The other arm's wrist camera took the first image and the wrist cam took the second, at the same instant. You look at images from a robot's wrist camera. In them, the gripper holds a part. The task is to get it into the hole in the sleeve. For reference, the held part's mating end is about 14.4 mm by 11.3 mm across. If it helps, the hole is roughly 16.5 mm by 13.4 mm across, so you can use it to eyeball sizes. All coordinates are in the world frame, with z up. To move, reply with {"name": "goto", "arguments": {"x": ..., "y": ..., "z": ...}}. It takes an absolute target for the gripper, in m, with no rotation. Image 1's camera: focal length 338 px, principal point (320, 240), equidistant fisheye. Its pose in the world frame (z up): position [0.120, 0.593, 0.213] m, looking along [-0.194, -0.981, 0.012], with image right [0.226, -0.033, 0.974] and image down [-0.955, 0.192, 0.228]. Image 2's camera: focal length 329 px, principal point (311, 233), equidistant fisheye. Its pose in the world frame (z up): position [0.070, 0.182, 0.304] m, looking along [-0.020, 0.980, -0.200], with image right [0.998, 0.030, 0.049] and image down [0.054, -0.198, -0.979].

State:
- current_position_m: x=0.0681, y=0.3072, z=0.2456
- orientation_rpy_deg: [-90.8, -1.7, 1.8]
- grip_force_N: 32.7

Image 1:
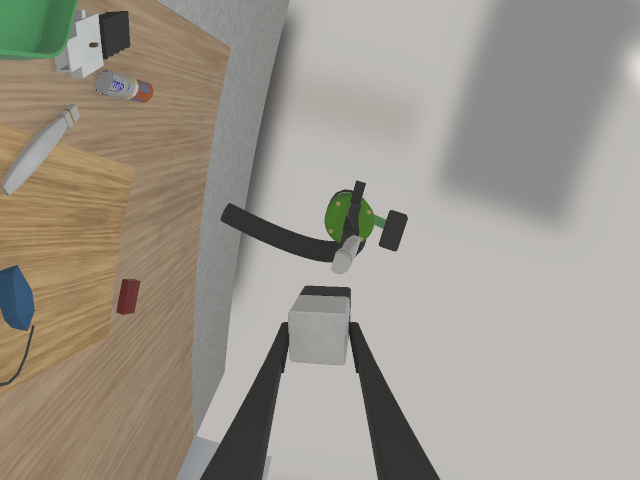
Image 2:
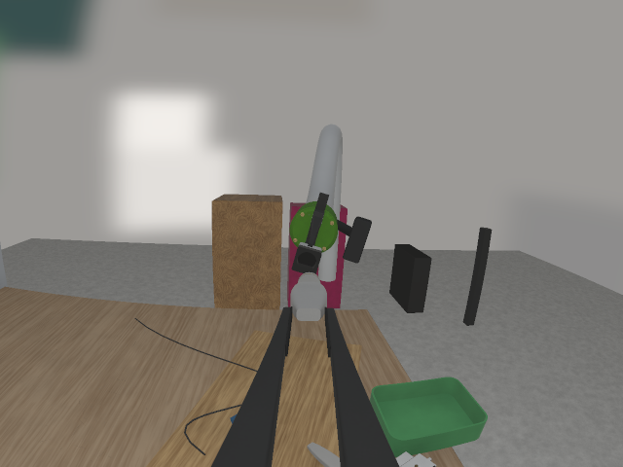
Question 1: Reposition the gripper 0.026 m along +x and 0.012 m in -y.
{"name": "goto", "arguments": {"x": 0.0941, "y": 0.2952, "z": 0.2456}}
